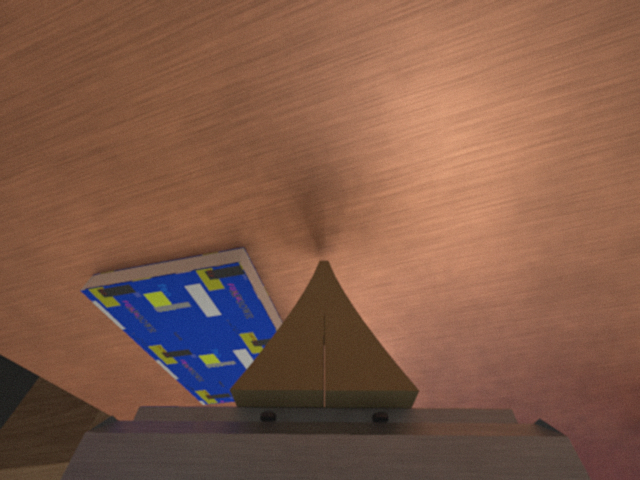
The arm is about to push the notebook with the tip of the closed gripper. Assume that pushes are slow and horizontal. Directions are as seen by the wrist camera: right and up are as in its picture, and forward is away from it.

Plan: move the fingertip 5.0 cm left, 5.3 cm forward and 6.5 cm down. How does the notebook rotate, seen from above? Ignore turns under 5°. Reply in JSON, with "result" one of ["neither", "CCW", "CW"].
{"result": "CW"}
